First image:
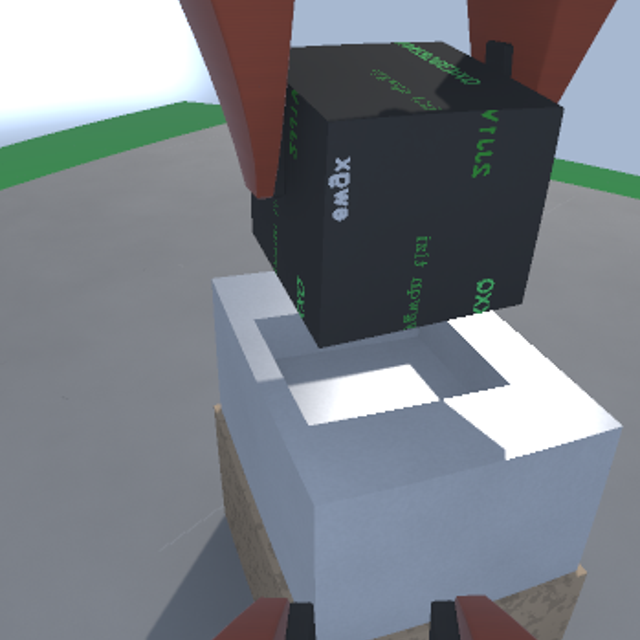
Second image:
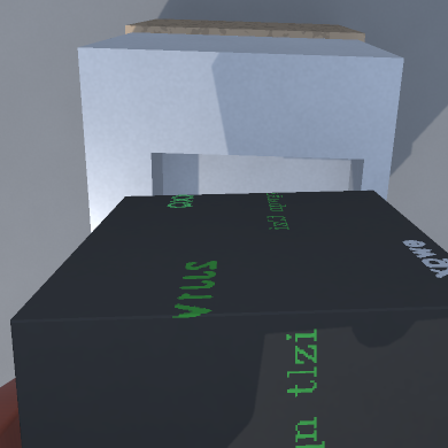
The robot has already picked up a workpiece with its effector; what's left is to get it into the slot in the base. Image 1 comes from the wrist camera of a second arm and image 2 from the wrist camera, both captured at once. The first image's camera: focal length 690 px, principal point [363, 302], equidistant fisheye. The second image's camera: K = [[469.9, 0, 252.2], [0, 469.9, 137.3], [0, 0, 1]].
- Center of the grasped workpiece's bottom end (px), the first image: [379, 266]
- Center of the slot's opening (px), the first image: [374, 350]
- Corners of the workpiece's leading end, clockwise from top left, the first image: [251, 232], [423, 207], [521, 304], [318, 349]
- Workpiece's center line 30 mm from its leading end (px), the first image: [394, 111]
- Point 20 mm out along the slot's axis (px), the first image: [379, 255]
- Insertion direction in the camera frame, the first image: [-0.04, 0.90, 0.44]
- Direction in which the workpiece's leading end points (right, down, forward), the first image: [-0.07, 0.81, 0.58]
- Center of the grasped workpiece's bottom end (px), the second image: [252, 309]
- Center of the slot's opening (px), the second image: [254, 250]
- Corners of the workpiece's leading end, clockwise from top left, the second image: [125, 196], [373, 189], [369, 414], [137, 423]
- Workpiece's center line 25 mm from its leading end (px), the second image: [259, 426]
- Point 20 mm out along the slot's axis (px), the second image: [254, 317]
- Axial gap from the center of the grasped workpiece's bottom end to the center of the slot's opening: 18 mm
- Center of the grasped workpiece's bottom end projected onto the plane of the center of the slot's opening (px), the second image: [252, 251]
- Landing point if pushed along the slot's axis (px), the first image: [375, 349]
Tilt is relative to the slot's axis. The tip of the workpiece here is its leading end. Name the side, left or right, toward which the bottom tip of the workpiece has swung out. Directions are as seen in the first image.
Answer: left
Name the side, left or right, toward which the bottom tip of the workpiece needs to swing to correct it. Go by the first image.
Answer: right
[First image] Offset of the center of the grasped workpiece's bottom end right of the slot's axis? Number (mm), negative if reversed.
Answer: 0
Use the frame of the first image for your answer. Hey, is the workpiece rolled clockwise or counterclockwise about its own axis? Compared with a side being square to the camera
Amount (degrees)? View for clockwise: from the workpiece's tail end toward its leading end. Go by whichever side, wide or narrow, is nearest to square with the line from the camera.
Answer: Counterclockwise, 27°
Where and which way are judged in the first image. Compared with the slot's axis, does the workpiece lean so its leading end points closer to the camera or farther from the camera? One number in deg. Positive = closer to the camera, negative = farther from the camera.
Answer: -9
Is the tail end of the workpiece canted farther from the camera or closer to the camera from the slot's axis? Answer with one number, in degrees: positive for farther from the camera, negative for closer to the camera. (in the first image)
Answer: -9
